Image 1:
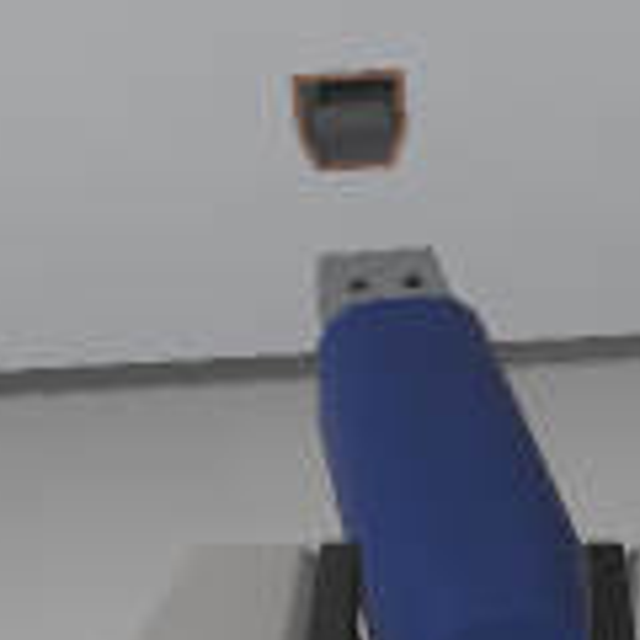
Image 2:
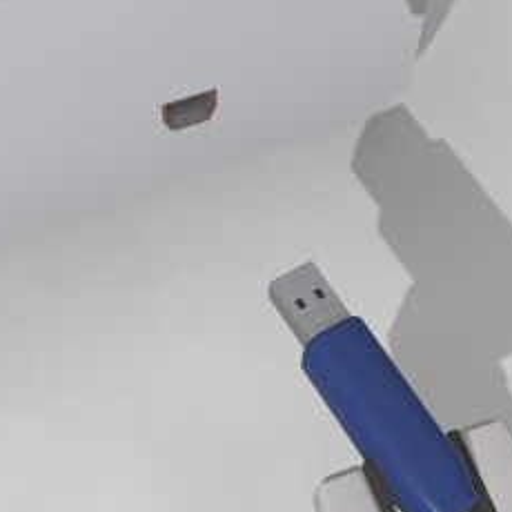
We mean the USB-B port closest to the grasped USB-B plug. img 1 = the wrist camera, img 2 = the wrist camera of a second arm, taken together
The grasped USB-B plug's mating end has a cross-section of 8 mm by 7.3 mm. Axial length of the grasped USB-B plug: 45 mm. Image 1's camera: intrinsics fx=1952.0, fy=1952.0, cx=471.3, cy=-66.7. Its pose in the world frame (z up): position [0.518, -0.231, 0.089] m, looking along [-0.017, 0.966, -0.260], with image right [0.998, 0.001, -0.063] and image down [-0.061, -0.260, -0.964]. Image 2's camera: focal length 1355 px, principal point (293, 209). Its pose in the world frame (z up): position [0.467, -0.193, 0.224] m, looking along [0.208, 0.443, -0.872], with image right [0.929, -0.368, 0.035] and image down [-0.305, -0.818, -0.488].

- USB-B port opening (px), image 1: (351, 120)
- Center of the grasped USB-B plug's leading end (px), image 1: (374, 298)
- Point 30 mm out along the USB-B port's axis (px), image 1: (326, 267)
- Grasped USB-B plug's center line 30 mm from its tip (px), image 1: (452, 530)
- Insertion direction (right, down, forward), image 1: [0.00, -0.26, 0.97]
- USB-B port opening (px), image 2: (189, 111)
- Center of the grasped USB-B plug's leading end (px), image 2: (288, 281)
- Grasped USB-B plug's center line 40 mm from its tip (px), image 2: (433, 488)
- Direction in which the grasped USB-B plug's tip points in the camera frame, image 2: [-0.54, -0.75, 0.39]
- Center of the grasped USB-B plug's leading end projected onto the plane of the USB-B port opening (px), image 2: (211, 103)
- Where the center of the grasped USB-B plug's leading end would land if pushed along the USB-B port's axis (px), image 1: (394, 115)
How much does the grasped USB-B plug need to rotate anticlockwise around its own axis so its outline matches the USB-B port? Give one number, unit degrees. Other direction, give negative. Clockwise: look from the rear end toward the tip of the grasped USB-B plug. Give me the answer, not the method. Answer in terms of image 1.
4
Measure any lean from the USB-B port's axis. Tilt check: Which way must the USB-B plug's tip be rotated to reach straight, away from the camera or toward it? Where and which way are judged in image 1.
The tip must be rotated 2° toward the camera.
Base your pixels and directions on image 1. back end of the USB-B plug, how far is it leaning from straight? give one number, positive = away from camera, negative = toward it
-2°
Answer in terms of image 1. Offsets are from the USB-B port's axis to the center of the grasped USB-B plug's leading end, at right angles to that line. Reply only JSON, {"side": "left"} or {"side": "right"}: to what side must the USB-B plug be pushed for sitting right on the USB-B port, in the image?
{"side": "left"}
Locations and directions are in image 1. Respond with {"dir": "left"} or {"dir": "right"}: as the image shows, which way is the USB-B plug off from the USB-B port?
{"dir": "right"}
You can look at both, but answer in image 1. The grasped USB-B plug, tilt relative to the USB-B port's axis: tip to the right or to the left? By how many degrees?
Left, 11°
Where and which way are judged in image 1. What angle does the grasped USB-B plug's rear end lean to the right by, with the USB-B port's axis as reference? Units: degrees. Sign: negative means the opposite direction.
11
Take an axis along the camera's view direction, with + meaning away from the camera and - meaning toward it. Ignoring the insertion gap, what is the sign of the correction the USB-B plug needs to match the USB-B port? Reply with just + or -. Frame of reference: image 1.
+
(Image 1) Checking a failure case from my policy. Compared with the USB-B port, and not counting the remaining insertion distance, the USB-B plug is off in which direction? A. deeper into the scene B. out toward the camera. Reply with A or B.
B
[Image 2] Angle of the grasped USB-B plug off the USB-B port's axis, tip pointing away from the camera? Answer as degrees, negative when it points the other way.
-2
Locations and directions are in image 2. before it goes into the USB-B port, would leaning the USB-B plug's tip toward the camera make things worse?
yes
